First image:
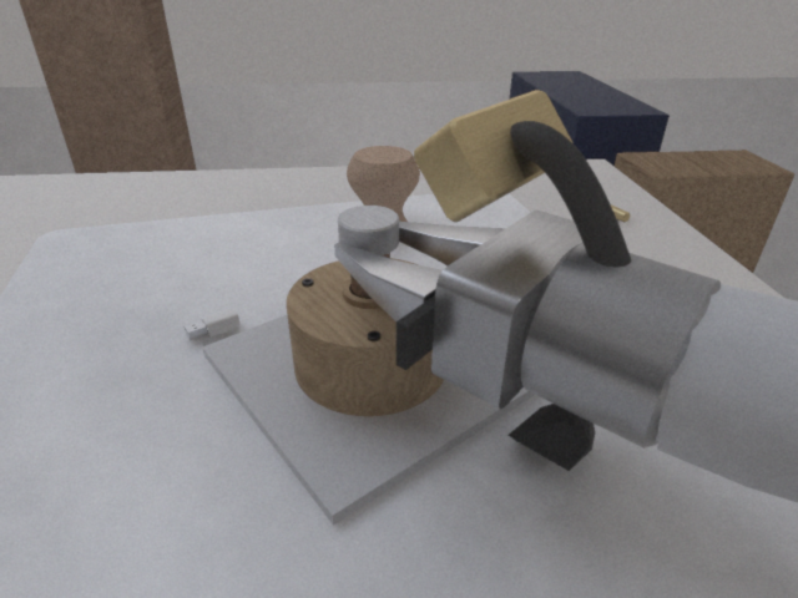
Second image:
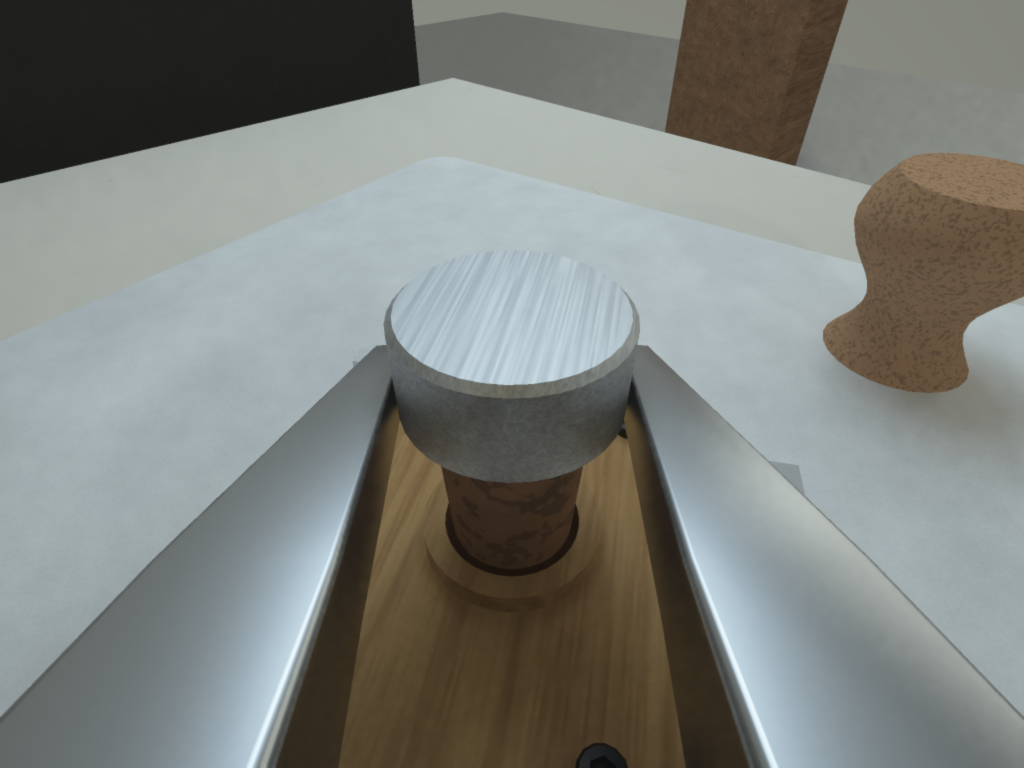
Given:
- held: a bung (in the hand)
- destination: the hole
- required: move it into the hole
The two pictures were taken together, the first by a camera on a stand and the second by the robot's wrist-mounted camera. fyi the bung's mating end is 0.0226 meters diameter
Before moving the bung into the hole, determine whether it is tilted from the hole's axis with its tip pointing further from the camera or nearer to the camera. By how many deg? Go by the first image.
0 degrees
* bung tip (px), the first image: (370, 287)
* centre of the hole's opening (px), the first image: (369, 287)
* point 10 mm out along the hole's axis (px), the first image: (369, 272)
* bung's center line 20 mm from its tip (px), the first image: (369, 255)
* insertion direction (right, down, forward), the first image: [-0.01, 0.84, 0.54]
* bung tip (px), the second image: (512, 516)
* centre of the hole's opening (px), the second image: (512, 516)
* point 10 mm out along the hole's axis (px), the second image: (512, 478)
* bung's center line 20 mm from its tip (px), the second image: (512, 434)
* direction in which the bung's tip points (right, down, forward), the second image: [0.00, 0.76, 0.65]
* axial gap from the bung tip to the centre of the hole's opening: 0 mm
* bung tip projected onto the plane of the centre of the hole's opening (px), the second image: (512, 517)
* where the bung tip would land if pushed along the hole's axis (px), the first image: (370, 287)
